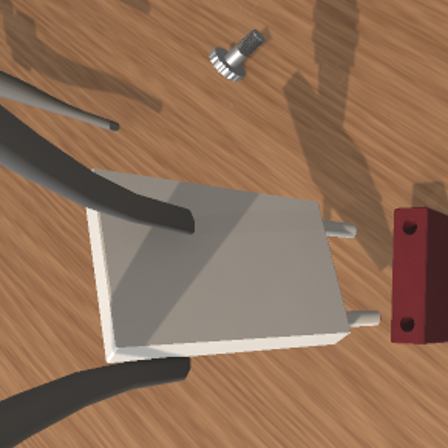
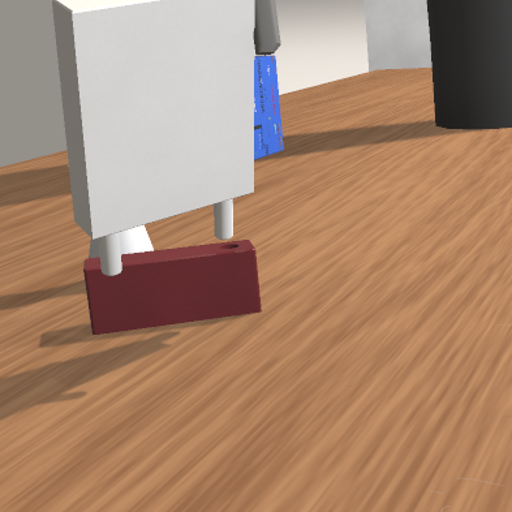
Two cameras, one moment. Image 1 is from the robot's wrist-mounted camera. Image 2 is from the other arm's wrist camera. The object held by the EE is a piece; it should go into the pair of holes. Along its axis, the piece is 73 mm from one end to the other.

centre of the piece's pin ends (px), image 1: (365, 273)
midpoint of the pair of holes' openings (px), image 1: (408, 275)
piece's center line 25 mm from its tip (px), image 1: (295, 270)
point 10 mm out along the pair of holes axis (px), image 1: (391, 272)
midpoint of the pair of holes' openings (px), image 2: (170, 253)
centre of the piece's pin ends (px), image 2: (169, 253)
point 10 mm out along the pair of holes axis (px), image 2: (166, 219)
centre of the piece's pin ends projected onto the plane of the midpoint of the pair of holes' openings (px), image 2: (171, 266)
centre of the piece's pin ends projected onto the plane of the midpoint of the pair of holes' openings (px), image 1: (371, 274)

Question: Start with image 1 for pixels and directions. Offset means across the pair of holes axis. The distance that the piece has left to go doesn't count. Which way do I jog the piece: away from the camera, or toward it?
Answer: toward

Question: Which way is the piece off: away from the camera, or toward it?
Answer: away

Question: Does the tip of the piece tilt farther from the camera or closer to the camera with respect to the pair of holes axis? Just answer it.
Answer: closer

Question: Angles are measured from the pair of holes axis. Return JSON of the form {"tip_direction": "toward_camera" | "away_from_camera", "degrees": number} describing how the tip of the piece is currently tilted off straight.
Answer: {"tip_direction": "toward_camera", "degrees": 19}

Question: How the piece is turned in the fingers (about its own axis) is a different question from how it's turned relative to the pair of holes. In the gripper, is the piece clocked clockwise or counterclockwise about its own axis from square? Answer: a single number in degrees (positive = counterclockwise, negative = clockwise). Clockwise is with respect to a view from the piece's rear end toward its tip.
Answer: 24

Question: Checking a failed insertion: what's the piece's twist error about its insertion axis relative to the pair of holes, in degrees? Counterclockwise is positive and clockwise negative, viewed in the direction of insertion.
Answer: 24°

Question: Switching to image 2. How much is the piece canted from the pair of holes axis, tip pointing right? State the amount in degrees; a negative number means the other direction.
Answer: -3

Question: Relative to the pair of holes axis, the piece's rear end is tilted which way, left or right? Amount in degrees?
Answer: 3 degrees right
